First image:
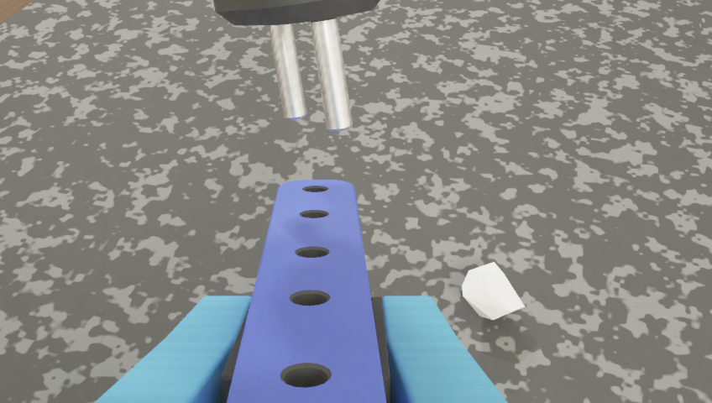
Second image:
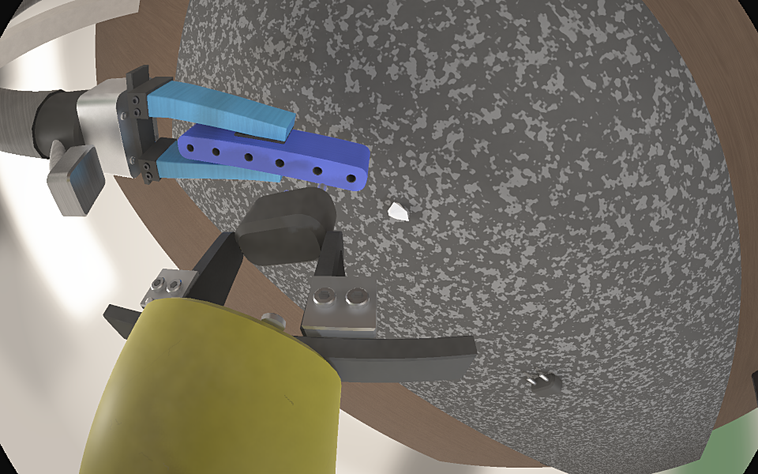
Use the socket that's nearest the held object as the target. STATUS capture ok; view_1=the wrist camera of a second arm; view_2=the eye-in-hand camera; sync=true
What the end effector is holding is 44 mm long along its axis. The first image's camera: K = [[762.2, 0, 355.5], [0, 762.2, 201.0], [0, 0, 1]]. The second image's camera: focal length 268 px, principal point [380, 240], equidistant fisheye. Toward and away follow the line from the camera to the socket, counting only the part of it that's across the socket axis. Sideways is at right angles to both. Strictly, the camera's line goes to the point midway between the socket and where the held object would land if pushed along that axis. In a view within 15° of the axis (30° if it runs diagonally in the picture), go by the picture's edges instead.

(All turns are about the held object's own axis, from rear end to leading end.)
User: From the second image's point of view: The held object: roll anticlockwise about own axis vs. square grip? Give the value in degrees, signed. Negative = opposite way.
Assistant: +9
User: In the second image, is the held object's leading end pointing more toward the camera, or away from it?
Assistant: away
